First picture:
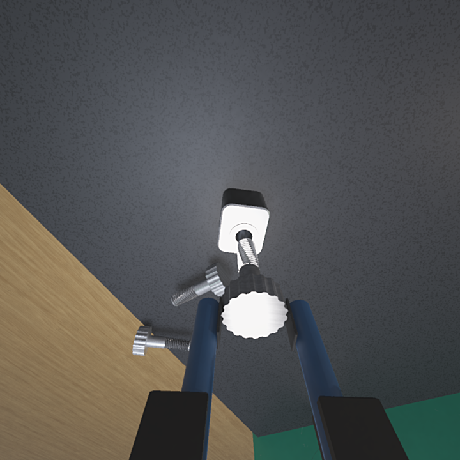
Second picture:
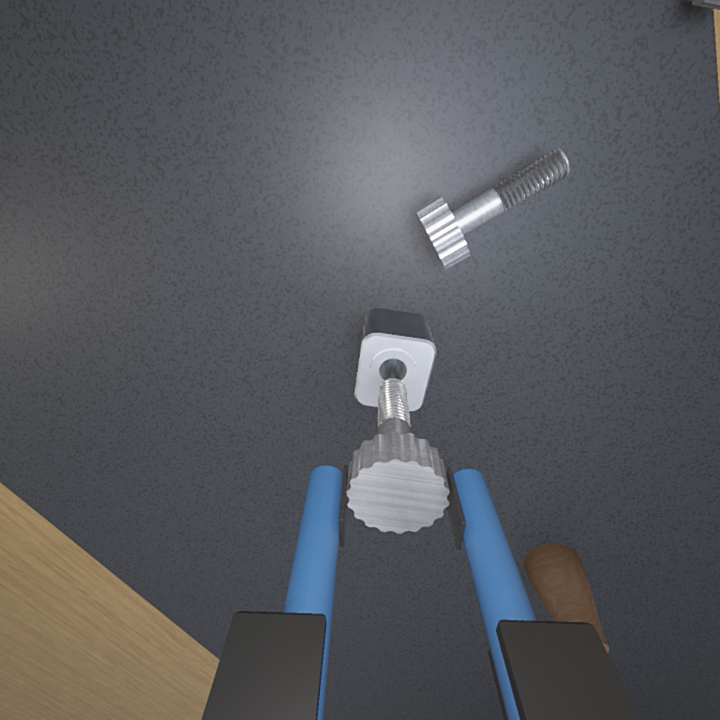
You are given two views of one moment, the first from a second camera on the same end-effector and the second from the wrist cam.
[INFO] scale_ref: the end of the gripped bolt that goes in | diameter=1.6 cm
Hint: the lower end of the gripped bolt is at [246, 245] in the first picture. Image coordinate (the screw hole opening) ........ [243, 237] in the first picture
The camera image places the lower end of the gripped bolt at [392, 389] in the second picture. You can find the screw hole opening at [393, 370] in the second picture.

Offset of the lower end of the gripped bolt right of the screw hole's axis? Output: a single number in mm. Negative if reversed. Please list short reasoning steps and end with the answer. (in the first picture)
Tip at [246, 245], screw hole at [243, 237]
Gap along the axis ≈ 18.1 mm
Pushed straight in, it lands at [244, 235]
Its miss has a component of 1.1 px right
Scale that way ≈ 1.06 px/mm
Offset = 1.1 / 1.06 = 1.0 mm
Final answer: +1.0

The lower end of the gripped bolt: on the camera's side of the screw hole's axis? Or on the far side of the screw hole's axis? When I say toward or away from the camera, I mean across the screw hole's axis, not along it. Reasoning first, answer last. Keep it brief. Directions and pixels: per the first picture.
The first picture: tip at [246, 245], screw hole at [243, 237]
The second picture: tip at [392, 389], screw hole at [393, 370]
Let g be the gap along the axis, d the offset away from the first picture's camera, and s the offset to the right in the first picture
s ≈ 1.0 mm
In the first picture it looks 7.5 mm out along the axis: 0.51 g + 0.86 d = 7.5
In the second picture it looks 10.7 mm out along the axis: 0.49 g - 0.87 d + 0.03 s = 10.7
Solving: g = 18.1 mm, d = -2.0 mm
Final answer: Camera's side
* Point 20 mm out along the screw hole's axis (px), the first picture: [245, 248]
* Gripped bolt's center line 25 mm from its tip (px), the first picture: [248, 262]
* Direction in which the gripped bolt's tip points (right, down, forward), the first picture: [0.00, -0.47, 0.88]
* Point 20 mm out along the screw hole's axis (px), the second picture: [394, 388]
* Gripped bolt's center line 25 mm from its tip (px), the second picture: [393, 416]
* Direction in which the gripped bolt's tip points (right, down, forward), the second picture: [0.06, -0.45, 0.89]
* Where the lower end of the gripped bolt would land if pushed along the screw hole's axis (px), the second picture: [391, 373]
